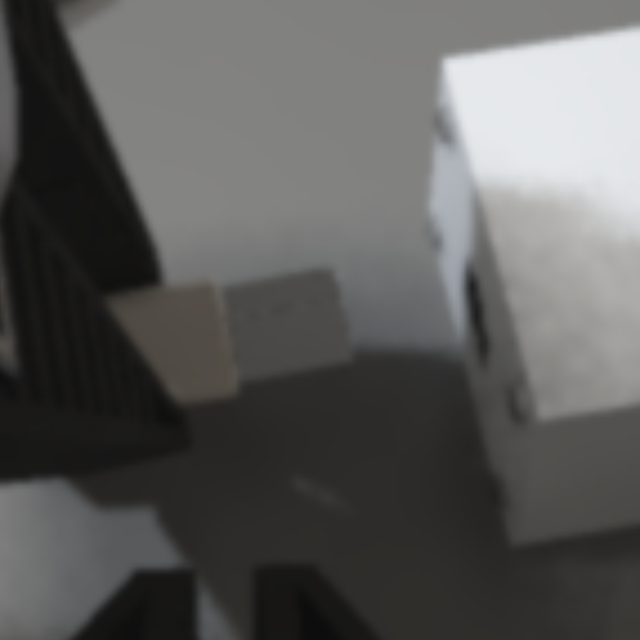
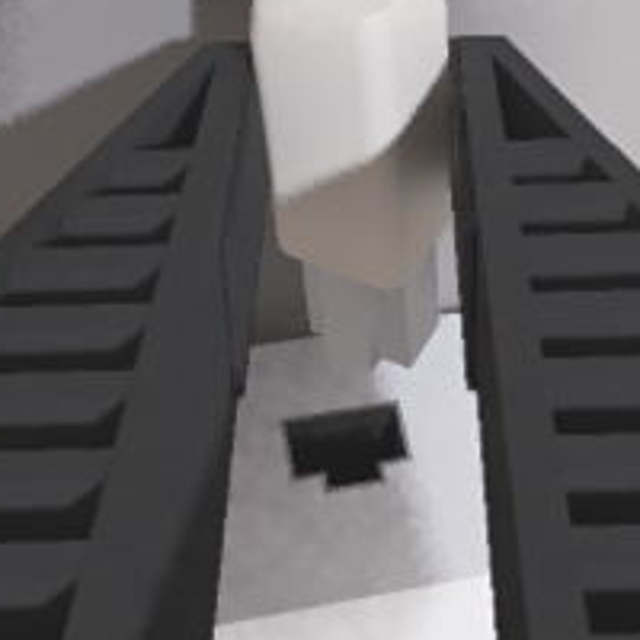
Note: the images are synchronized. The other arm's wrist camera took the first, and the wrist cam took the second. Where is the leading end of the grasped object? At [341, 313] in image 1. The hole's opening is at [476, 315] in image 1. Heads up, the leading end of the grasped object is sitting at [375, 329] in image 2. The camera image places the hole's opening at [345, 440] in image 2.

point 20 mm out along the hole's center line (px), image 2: [337, 319]

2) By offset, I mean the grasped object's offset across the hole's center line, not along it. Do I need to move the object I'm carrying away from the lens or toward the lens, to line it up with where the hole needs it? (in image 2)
I need to move it toward the lens.
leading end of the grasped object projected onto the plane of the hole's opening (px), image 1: [469, 292]

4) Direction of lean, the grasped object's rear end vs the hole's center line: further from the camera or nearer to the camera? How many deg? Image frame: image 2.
0°
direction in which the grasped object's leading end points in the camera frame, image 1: [0.98, -0.19, 0.07]
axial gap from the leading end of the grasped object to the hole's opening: 16.8 mm

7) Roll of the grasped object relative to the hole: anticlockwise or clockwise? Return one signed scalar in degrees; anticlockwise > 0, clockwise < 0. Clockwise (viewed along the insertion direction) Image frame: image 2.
-39

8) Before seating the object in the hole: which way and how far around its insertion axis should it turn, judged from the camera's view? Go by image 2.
counterclockwise 39°

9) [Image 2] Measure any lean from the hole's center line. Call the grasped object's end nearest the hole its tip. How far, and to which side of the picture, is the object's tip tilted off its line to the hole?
2° to the right

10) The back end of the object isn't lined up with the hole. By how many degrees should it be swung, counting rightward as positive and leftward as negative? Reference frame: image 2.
+2°
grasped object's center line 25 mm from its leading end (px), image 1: [149, 349]
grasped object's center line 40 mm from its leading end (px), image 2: [349, 32]
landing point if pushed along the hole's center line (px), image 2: [380, 429]
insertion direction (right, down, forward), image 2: [0.01, 0.77, 0.64]
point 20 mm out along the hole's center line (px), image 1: [322, 341]
